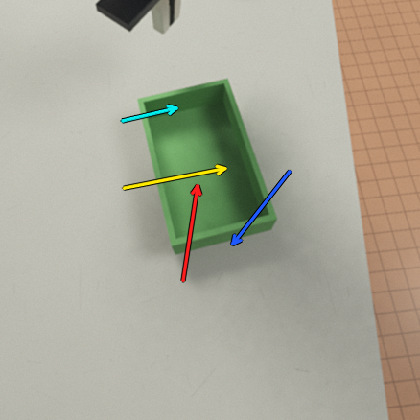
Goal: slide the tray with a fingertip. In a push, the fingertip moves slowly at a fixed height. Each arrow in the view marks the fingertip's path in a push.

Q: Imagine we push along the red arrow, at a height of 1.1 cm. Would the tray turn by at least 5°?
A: No
